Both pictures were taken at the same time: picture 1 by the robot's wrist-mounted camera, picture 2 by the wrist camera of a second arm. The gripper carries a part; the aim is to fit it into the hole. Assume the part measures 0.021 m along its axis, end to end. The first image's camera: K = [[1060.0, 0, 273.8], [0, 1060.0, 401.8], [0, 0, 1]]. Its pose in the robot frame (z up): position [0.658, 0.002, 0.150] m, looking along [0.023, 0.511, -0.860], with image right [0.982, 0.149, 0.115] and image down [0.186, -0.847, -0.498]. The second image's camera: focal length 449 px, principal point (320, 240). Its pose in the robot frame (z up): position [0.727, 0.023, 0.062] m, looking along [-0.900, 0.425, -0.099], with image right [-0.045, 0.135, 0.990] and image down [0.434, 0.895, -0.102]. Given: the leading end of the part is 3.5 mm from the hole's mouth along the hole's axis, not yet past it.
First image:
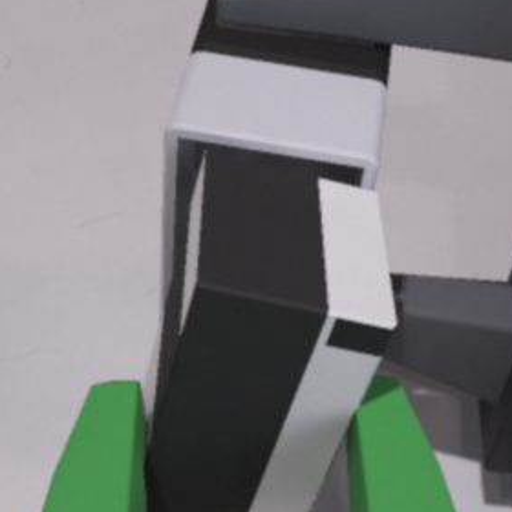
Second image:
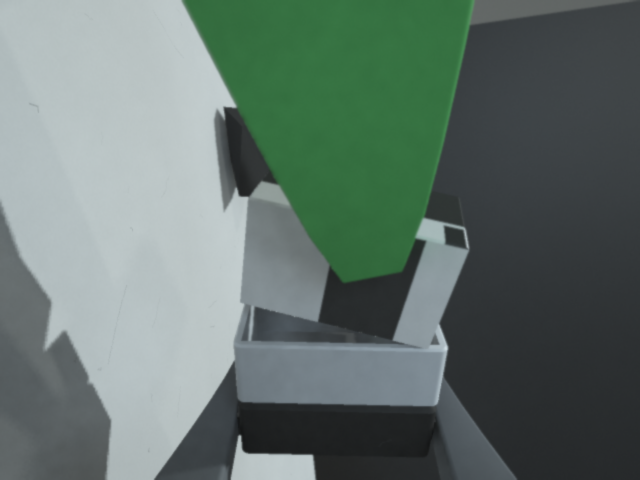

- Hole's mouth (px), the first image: (255, 280)
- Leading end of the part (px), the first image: (248, 301)
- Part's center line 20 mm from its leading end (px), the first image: (247, 432)
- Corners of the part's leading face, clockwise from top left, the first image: (205, 148), (376, 190), (283, 424), (139, 396)
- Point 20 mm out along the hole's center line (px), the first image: (226, 420)
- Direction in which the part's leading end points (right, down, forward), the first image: [-0.01, -0.68, 0.73]
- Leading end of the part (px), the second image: (339, 296)
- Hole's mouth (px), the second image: (338, 312)
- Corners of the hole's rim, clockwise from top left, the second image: (255, 284), (419, 288), (439, 345), (240, 340)
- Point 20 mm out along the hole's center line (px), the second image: (343, 216)
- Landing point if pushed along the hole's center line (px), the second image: (338, 311)
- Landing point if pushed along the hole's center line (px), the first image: (253, 279)
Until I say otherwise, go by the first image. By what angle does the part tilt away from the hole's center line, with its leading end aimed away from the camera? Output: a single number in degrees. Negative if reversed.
8
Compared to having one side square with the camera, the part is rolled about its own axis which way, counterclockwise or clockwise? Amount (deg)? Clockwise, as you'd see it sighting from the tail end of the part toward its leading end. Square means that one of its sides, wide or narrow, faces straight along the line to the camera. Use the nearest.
Clockwise, 14°
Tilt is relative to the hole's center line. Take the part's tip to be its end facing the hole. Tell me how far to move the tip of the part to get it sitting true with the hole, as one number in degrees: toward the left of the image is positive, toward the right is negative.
-7°
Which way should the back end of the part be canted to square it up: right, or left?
It should be canted left.
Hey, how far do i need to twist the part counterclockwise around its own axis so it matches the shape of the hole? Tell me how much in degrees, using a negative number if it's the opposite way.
9
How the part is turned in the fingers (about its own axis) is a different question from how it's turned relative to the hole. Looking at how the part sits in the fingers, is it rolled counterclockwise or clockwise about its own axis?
Clockwise
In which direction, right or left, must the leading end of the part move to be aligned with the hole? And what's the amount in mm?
0 mm
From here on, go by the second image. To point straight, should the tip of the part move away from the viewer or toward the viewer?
toward
